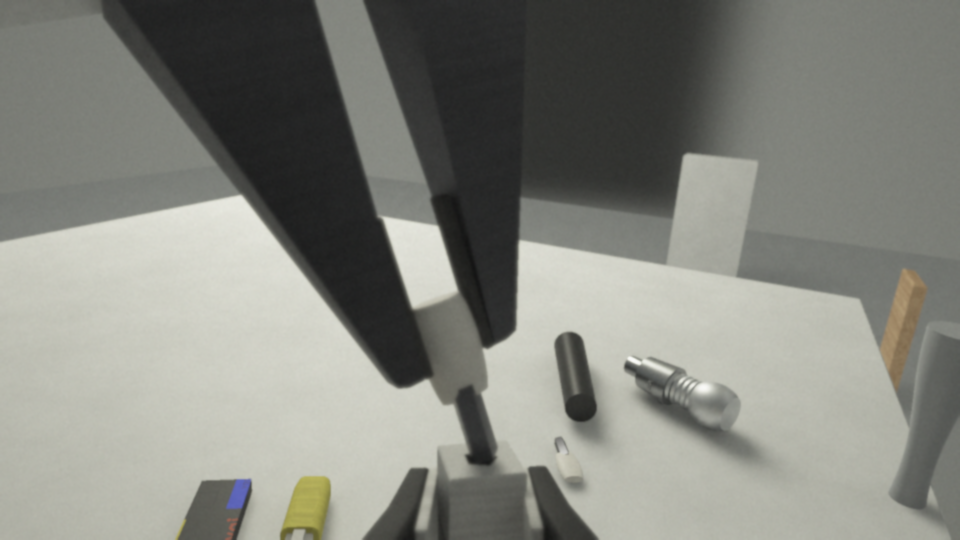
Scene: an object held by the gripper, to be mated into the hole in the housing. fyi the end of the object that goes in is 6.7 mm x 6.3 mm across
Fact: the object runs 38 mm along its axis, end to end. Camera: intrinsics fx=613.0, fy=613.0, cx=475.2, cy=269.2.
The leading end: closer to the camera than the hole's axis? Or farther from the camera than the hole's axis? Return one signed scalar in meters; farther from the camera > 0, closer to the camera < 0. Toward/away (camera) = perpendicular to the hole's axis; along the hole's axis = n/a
-0.0009
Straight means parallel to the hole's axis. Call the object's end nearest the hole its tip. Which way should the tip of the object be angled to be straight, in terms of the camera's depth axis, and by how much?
Toward the camera, 4°
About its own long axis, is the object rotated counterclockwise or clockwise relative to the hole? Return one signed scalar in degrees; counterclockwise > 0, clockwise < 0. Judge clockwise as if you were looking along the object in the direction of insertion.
6
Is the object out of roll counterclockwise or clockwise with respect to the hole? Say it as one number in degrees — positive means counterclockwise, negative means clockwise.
6
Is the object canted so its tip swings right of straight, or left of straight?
Right
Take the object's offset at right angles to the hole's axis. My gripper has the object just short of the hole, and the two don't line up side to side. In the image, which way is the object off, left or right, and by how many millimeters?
Right, 0.9 mm
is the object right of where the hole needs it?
yes
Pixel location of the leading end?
(484, 455)
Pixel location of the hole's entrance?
(480, 458)
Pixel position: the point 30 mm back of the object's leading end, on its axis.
(445, 333)
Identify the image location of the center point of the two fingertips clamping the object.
(455, 360)
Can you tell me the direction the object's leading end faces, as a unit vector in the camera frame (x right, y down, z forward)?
[0.28, 0.93, 0.22]
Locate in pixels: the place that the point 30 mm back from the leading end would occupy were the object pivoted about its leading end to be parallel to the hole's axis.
(488, 325)
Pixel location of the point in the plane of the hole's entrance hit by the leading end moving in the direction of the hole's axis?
(484, 460)
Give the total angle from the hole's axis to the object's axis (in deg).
18°
